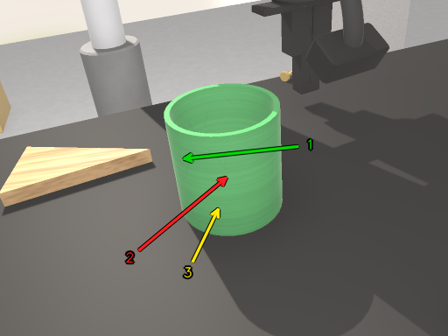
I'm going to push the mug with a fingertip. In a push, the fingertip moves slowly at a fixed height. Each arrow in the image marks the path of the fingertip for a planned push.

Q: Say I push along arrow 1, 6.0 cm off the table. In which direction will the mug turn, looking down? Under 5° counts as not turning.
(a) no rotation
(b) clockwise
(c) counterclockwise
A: b
